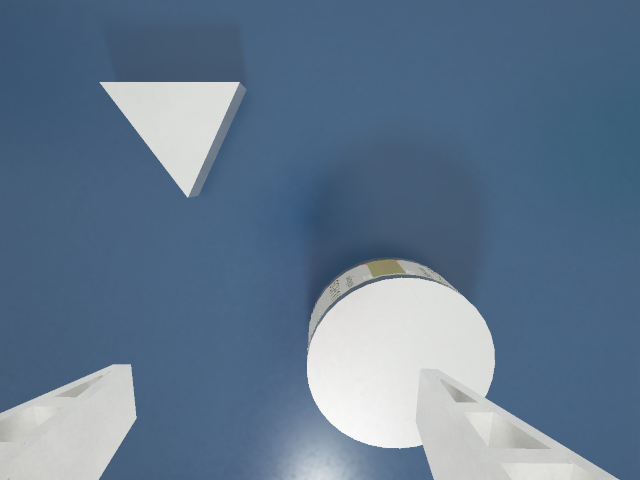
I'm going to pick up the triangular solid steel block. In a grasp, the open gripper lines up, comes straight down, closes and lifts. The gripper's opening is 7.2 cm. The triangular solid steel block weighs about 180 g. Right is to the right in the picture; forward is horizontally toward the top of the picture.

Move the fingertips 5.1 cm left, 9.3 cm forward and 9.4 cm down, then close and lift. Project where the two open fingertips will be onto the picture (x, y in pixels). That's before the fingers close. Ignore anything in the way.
(106, 84) and (262, 87)

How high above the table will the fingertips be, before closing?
0.5 cm

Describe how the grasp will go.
It's held firmly, and lifts cleanly.

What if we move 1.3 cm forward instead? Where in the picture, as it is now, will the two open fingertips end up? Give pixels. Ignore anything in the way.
(128, 344) and (420, 348)

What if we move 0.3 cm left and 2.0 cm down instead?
(157, 351) and (389, 354)

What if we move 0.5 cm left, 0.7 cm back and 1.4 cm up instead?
(81, 459) and (411, 463)
